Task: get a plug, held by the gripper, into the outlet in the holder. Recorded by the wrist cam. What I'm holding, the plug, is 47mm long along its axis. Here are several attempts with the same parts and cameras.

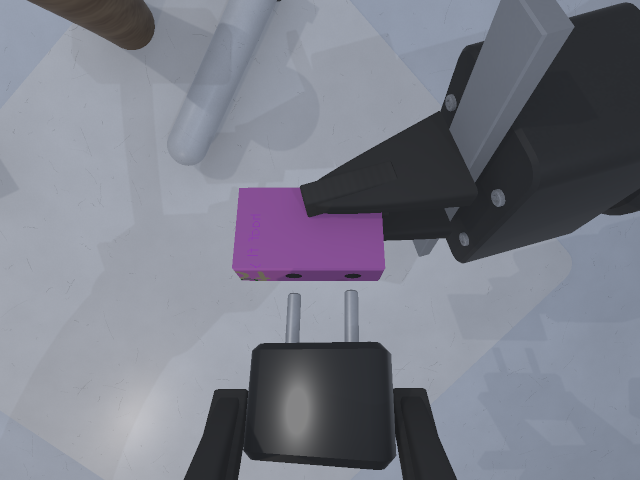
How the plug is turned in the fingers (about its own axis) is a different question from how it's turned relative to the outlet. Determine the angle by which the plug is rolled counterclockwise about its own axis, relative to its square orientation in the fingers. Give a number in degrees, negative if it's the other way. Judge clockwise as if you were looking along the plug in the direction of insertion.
15
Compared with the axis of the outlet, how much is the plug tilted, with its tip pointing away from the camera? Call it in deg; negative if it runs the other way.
2
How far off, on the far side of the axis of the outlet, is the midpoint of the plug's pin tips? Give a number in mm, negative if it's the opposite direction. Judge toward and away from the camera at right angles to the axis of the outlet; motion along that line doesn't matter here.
3
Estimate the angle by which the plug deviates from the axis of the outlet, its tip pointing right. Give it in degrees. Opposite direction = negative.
1
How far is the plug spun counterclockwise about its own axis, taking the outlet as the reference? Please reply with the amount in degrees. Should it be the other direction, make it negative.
15
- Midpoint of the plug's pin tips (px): (322, 292)

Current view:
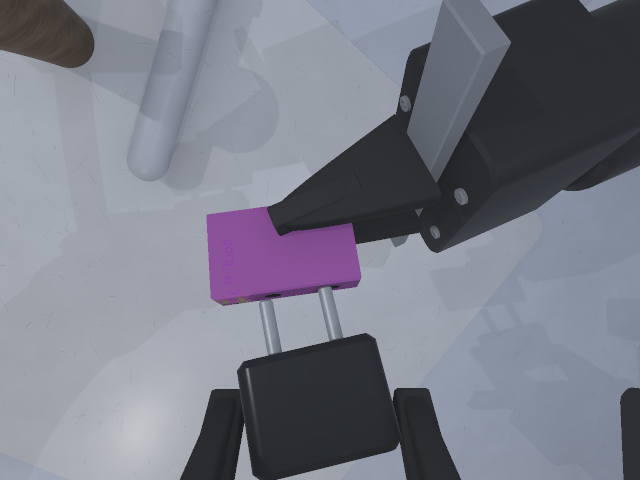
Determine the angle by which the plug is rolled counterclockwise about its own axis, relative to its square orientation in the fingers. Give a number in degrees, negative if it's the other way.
0
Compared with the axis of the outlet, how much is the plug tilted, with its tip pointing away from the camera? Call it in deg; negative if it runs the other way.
0
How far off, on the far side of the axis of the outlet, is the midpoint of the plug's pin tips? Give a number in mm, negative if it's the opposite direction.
-3
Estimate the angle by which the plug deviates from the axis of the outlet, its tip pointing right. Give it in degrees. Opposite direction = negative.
-5
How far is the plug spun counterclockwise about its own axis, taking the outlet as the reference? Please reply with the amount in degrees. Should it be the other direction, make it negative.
0
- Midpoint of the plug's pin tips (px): (294, 294)

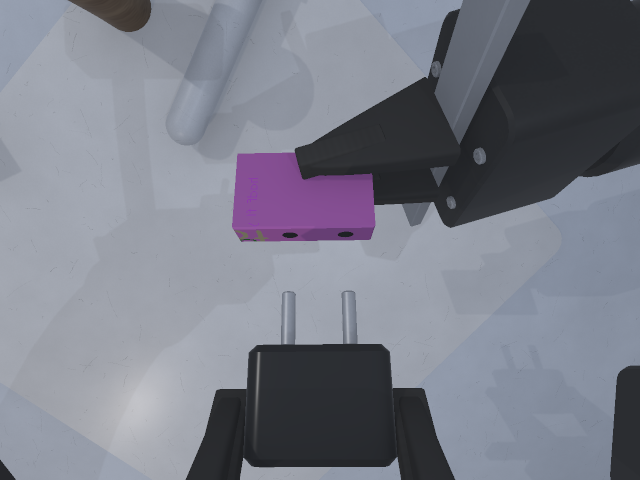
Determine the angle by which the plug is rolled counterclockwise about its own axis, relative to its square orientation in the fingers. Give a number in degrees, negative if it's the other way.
0
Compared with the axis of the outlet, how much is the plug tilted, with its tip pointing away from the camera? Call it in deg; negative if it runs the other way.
0
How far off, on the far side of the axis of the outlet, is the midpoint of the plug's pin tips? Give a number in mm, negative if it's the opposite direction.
-2
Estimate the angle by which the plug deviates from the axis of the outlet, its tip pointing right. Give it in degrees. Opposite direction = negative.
0
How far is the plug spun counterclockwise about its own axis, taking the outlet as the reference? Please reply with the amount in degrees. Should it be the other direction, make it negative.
0
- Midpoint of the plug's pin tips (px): (318, 291)
